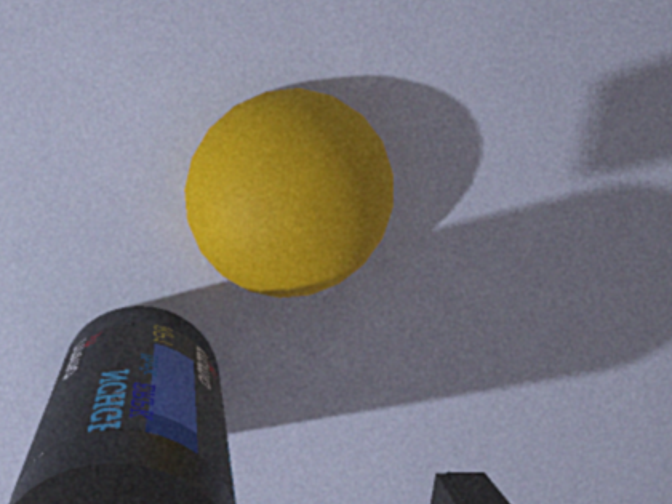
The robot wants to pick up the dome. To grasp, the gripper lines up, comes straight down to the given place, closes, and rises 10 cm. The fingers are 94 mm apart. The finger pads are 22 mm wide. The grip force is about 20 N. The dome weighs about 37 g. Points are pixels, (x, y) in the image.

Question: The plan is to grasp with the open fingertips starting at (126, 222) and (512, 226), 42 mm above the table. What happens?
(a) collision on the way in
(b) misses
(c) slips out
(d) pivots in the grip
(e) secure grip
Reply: b
